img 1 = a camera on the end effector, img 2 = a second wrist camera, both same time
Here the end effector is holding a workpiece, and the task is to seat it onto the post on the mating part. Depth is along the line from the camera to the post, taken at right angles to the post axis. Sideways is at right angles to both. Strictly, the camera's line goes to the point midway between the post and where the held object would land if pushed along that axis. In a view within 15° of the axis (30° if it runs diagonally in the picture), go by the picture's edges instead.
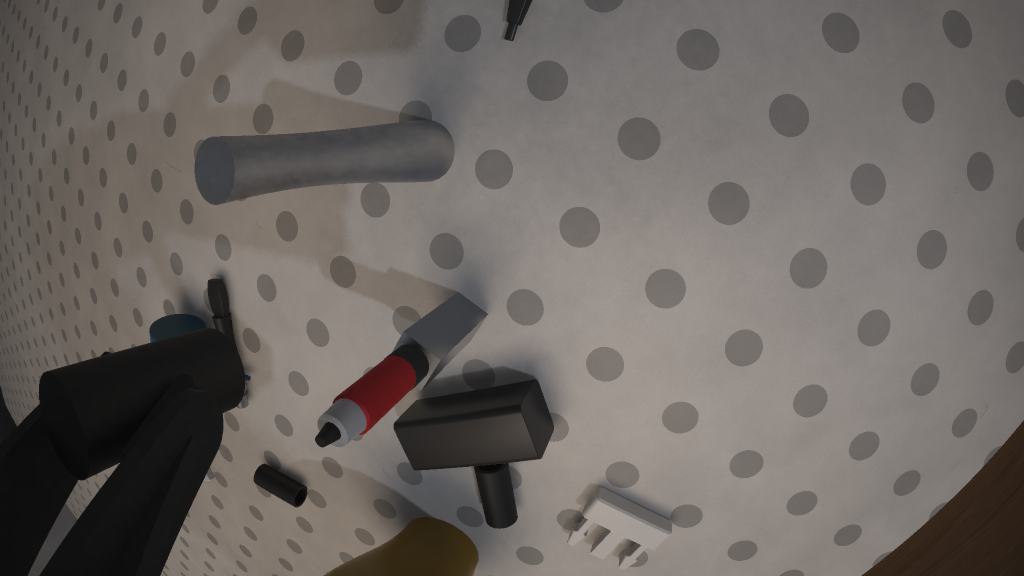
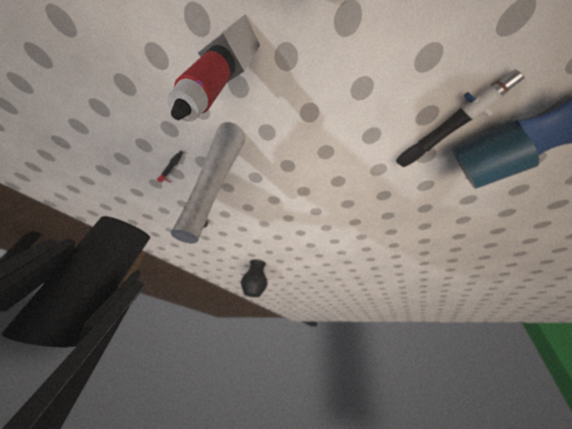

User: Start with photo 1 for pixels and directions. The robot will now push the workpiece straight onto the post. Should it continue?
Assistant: Not yet. Tilt the workpiece's back end 5° toward the bottom of the picture and 10° away from the viewer, pivoting on its leading end. Shift the workpiece 26 mm toward the bottom of the picture and 21 mm away from the viewer. Then guide it straight on.
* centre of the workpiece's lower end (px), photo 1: (216, 369)
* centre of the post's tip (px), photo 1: (320, 442)
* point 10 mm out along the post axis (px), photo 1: (296, 462)
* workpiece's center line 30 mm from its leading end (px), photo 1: (86, 417)
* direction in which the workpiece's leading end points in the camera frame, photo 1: [0.21, -0.12, 0.97]
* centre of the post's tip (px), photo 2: (176, 115)
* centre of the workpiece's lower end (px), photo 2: (127, 227)
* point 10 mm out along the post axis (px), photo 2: (161, 131)
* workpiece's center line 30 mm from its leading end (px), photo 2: (58, 319)
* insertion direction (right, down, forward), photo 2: [0.09, -0.79, 0.60]
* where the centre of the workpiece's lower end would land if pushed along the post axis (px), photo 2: (162, 176)
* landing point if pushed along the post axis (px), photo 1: (303, 321)
